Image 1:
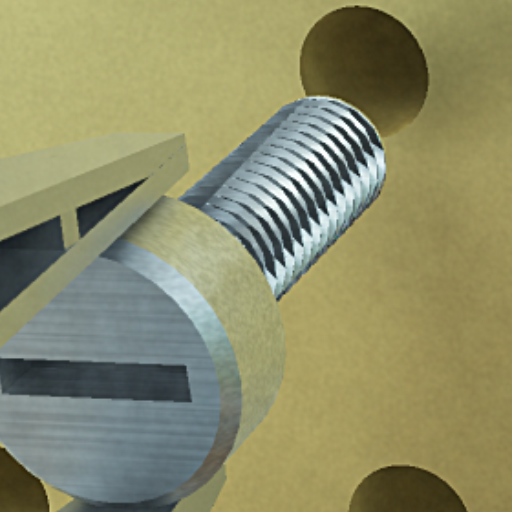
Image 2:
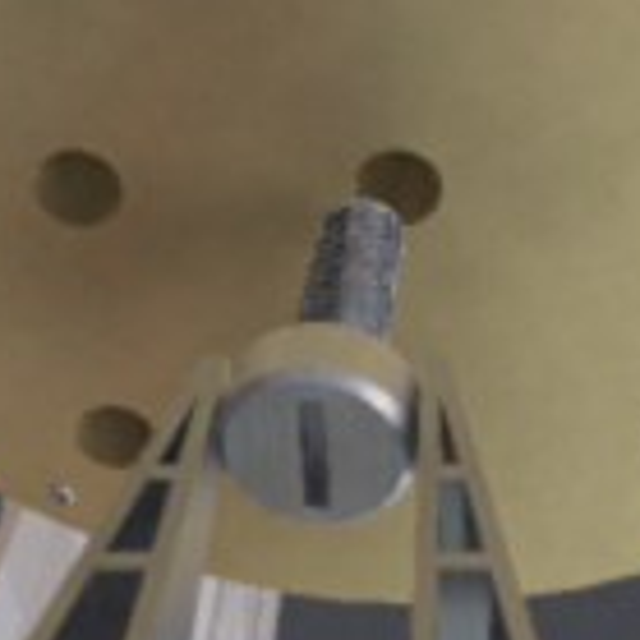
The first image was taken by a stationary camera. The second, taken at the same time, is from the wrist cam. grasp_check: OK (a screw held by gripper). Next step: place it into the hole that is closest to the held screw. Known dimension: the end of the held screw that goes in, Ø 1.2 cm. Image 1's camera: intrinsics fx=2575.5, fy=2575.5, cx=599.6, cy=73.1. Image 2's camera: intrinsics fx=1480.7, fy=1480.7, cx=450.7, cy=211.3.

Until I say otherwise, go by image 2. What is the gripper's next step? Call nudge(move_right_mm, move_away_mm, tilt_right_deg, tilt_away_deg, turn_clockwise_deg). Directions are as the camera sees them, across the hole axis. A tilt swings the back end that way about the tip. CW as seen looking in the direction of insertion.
nudge(4.4, -1.0, 4, 0, 0)
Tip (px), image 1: (328, 154)
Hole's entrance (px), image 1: (363, 72)
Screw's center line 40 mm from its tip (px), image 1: (132, 342)
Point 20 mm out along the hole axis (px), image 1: (278, 134)
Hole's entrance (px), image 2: (397, 189)
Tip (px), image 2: (362, 234)
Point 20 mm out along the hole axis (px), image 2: (392, 264)
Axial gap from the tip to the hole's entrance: 1.14 cm
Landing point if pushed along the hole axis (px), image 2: (366, 192)
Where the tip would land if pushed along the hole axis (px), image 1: (374, 118)
